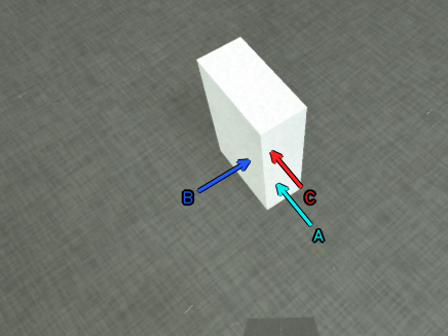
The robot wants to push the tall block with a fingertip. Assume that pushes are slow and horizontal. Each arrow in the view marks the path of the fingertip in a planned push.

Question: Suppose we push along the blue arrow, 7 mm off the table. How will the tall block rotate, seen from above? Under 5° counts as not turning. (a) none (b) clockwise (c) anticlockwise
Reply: b
